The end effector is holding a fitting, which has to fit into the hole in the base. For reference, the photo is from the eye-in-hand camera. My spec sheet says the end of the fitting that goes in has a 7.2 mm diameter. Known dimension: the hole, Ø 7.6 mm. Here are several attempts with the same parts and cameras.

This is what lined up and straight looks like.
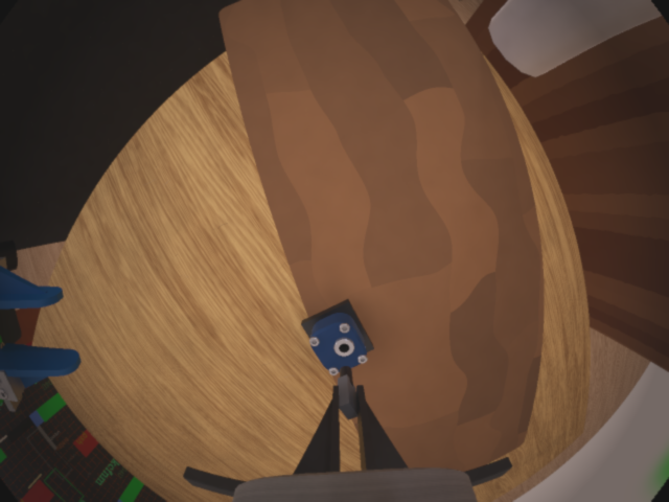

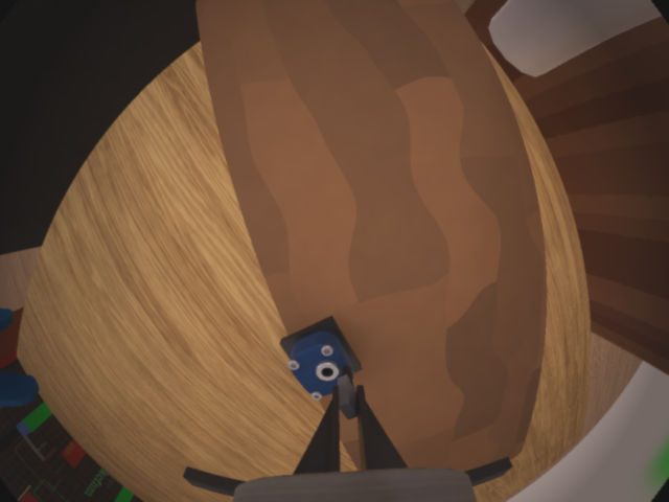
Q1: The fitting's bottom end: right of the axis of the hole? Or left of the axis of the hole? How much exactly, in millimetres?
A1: Right, 11 mm

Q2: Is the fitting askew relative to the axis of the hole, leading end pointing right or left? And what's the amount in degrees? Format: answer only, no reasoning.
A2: Right, 2°

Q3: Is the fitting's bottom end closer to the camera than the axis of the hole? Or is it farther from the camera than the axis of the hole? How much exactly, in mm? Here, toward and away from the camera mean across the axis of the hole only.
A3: Closer, 3 mm

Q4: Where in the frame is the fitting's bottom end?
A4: [345, 370]

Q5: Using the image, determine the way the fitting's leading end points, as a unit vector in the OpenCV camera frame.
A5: [0.00, -0.15, 0.99]

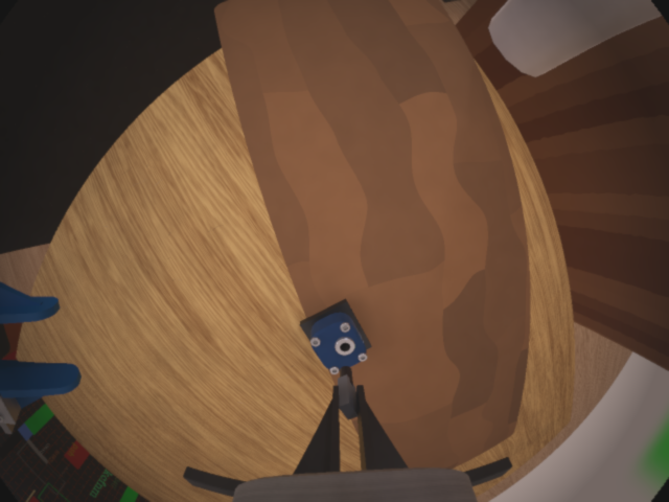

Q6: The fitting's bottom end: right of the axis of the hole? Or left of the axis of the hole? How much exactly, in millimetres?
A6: Left, 3 mm

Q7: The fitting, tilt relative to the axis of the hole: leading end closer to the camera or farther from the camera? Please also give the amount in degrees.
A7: Farther, 1°

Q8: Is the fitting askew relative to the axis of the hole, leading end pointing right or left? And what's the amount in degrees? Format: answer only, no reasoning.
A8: Right, 5°

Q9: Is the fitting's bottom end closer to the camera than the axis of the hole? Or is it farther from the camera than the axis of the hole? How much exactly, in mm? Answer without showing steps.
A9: Closer, 2 mm

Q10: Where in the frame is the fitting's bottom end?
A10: [345, 370]

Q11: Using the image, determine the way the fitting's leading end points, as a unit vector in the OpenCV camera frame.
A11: [0.00, -0.15, 0.99]

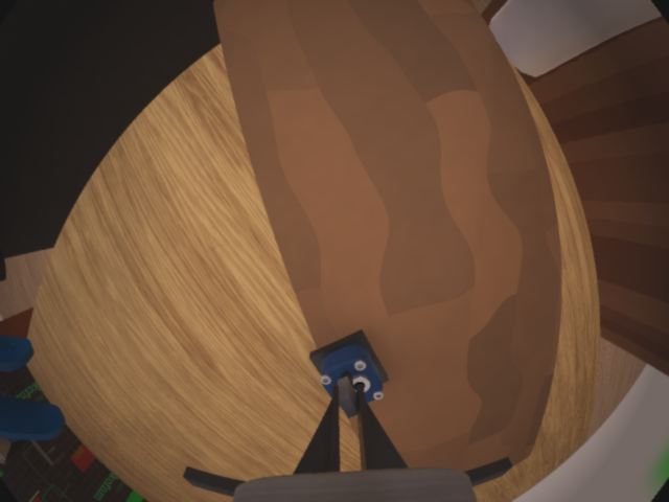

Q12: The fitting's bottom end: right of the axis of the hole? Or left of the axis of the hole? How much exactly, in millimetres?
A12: Left, 7 mm

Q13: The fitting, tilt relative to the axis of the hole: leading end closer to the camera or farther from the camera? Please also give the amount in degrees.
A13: Farther, 10°

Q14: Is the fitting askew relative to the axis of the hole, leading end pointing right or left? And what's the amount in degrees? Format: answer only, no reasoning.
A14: 0°

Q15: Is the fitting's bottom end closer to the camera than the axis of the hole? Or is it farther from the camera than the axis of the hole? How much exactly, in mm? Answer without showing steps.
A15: Closer, 10 mm

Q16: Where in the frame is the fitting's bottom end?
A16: [346, 375]

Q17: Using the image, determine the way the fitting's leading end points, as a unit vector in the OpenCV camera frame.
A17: [0.01, 0.02, 1.00]

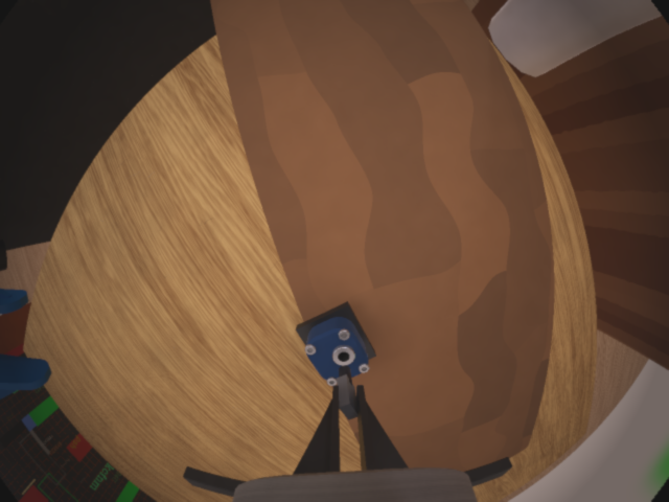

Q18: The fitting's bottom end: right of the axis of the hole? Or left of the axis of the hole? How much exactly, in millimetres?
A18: 0 mm

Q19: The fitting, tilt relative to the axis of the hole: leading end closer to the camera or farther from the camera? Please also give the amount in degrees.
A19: Closer, 1°

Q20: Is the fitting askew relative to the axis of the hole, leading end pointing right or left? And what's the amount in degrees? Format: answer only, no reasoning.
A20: Left, 1°

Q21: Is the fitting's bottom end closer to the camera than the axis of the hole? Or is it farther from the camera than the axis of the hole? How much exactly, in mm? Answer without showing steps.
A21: Farther, 4 mm

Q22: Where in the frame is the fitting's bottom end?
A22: [344, 369]

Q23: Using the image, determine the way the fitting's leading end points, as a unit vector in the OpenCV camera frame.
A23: [-0.03, -0.17, 0.98]

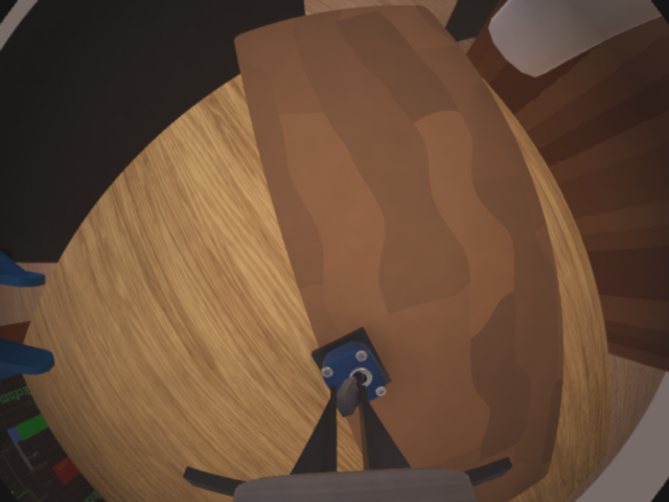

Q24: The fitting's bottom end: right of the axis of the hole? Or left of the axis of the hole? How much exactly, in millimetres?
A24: Left, 1 mm

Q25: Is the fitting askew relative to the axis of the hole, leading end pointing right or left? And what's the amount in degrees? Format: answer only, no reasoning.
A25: Right, 17°

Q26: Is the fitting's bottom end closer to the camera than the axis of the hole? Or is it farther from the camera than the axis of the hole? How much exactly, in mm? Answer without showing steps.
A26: Closer, 3 mm

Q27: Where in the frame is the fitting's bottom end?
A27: [358, 376]

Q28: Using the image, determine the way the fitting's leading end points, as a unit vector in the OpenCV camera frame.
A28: [0.29, 0.04, 0.96]

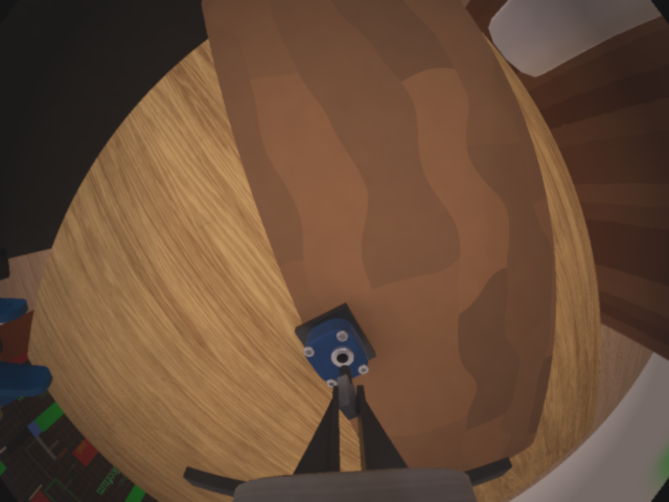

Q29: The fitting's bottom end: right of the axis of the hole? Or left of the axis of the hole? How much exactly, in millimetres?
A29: Right, 1 mm

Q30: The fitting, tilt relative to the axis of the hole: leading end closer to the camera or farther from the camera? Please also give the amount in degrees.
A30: Closer, 2°

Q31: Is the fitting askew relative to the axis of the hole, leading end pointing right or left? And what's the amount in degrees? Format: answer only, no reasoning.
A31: Left, 1°

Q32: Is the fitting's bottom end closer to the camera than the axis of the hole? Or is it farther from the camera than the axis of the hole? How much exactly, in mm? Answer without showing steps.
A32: Farther, 3 mm

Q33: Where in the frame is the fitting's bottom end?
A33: [344, 369]

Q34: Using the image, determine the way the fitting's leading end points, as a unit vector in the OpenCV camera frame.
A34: [-0.02, -0.19, 0.98]

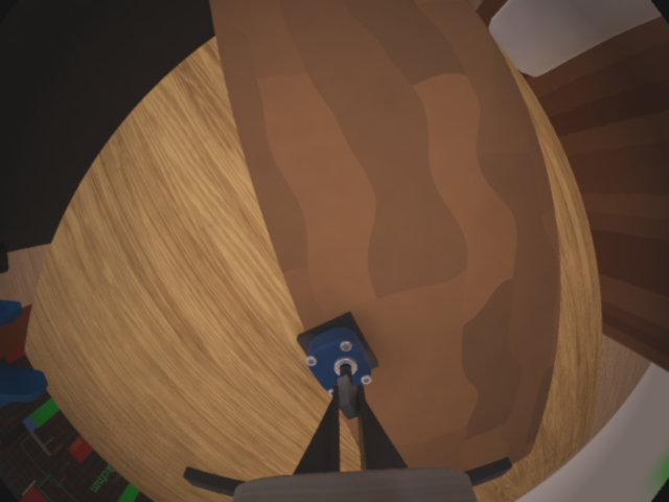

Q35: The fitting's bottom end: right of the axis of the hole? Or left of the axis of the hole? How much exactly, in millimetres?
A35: 0 mm

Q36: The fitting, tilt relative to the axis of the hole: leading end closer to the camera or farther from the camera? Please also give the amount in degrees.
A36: 0°

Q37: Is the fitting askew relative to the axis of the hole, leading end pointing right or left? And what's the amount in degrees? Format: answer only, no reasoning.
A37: 0°

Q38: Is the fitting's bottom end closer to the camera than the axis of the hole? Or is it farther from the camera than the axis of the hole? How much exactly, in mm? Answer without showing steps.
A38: 0 mm

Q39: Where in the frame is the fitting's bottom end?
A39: [345, 370]

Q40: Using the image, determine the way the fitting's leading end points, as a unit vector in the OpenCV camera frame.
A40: [0.00, -0.15, 0.99]
